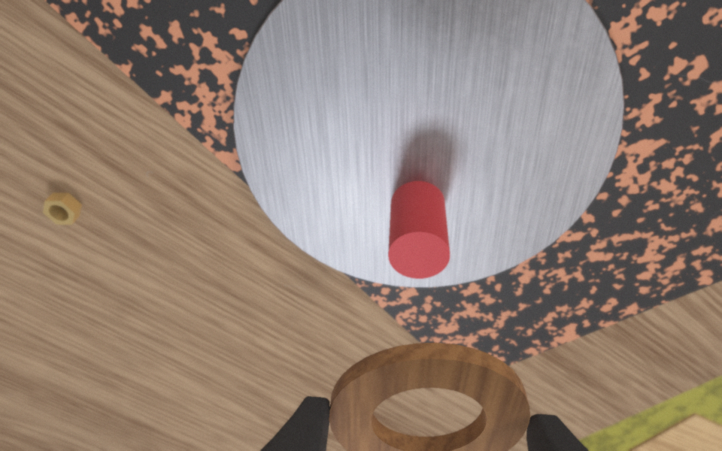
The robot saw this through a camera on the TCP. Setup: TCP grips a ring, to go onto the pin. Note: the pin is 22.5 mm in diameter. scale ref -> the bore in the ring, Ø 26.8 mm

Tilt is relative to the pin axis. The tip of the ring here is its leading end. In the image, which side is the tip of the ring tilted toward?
Left

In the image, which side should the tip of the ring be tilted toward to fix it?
Right

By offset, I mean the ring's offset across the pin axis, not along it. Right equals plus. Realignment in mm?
-1.0 mm

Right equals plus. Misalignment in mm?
1.0 mm

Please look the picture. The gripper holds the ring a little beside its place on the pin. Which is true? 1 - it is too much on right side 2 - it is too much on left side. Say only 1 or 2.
1

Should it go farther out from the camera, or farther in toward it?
Farther out from the camera, 12.5 mm.
